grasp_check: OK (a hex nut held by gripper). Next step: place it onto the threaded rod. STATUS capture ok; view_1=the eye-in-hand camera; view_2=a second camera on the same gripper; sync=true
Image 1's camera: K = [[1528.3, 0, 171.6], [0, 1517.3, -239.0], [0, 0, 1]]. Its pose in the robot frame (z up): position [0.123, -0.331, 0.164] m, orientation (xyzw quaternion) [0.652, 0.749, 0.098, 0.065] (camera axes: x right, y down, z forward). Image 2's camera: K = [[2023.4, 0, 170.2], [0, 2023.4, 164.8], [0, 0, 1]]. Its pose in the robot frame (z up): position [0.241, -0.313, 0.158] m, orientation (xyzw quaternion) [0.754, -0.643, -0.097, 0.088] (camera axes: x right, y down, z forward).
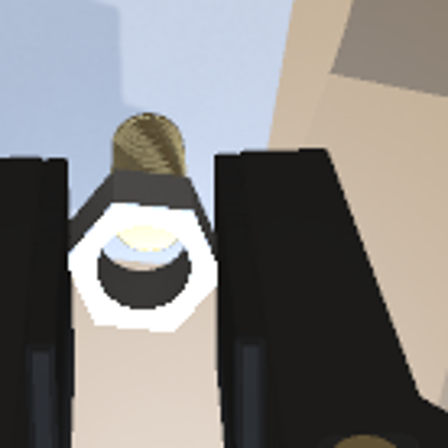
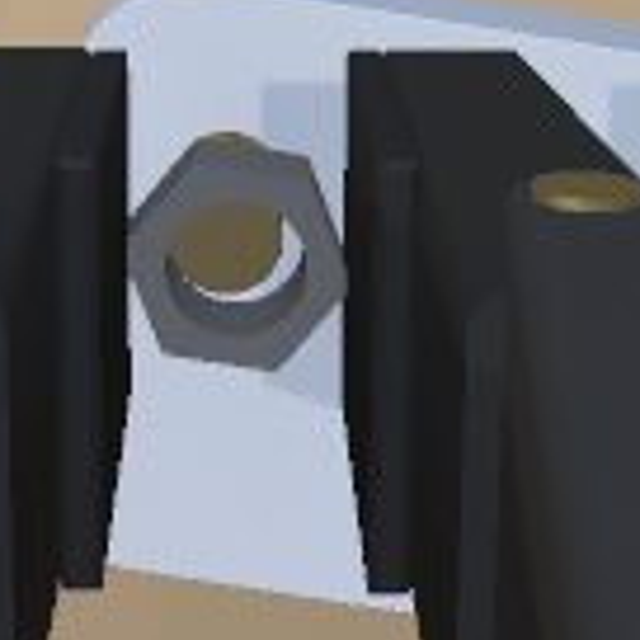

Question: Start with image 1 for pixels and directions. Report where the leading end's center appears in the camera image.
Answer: (142, 229)

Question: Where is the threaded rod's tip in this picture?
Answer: (150, 217)

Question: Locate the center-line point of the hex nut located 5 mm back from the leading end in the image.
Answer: (143, 257)

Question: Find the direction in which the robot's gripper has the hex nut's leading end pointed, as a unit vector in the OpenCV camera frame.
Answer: [-0.03, -0.23, 0.97]

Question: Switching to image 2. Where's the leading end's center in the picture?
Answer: (236, 237)

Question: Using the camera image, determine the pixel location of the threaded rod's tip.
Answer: (225, 240)

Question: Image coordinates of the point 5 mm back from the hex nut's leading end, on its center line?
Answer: (235, 260)

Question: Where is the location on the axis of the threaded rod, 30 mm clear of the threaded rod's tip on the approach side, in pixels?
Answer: (221, 408)

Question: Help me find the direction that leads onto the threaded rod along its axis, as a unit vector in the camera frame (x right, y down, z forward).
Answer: [0.03, -0.26, 0.97]

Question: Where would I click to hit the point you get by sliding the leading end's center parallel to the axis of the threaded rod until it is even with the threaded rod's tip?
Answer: (236, 232)

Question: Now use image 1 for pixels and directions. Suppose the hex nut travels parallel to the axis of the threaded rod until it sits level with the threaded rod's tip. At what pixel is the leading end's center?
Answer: (142, 223)
